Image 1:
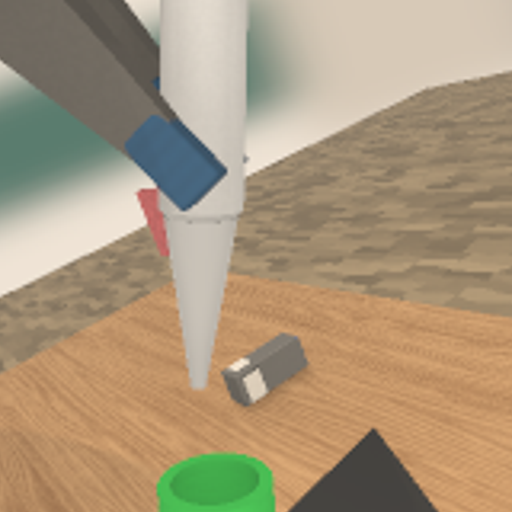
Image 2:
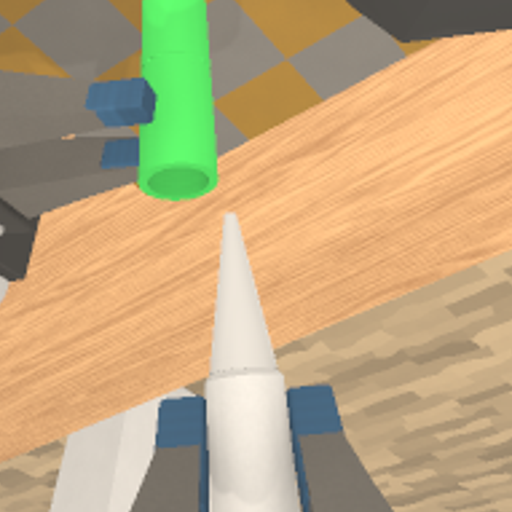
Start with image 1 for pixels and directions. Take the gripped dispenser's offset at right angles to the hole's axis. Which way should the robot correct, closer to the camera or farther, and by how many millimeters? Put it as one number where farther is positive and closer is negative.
-10 mm

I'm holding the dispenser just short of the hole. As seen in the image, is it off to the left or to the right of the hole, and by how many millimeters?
To the left, 1 mm

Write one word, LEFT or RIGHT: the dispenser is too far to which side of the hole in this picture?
LEFT

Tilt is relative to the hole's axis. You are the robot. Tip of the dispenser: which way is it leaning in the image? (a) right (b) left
b

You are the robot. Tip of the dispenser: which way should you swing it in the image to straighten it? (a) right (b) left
a
